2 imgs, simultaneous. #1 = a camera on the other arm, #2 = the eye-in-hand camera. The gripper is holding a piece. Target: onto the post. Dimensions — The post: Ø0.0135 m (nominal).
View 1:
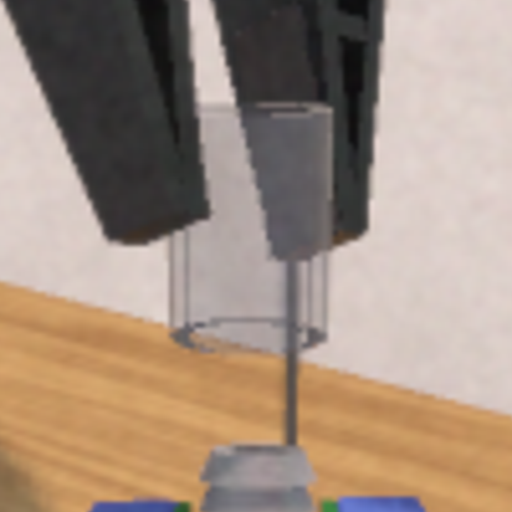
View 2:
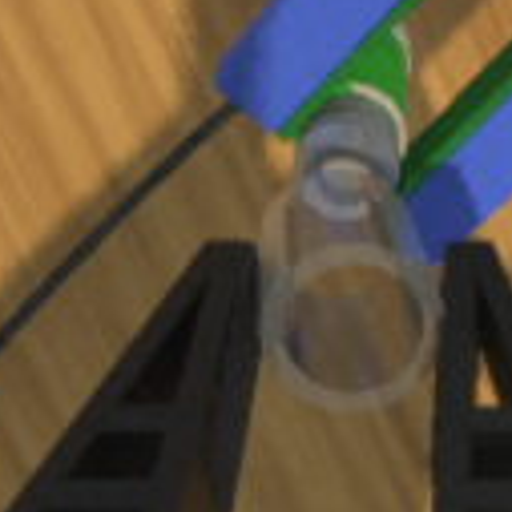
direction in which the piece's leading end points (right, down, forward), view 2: [-0.19, -0.38, 0.91]
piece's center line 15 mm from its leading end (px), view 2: (346, 289)

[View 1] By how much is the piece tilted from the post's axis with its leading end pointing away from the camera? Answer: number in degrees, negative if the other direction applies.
10

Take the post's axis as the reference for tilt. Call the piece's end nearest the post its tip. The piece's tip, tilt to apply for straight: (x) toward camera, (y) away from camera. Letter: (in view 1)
x
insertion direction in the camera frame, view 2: [-0.07, -0.50, 0.87]
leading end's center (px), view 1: (248, 336)
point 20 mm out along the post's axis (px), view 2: (336, 256)

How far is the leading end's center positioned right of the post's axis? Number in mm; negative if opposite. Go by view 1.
-1.1

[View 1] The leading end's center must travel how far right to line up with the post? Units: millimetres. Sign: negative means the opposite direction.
1.1
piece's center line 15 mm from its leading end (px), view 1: (249, 205)
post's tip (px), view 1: (257, 449)
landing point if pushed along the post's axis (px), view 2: (342, 196)
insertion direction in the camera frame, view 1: [0.00, 1.00, 0.08]
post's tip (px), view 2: (344, 182)
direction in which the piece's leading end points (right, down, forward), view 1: [0.00, 0.97, 0.25]
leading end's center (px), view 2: (337, 242)
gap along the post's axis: 12.8 mm
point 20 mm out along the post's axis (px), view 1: (258, 273)

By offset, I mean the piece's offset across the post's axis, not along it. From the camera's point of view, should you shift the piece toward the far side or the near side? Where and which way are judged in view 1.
The near side
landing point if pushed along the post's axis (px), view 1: (248, 447)
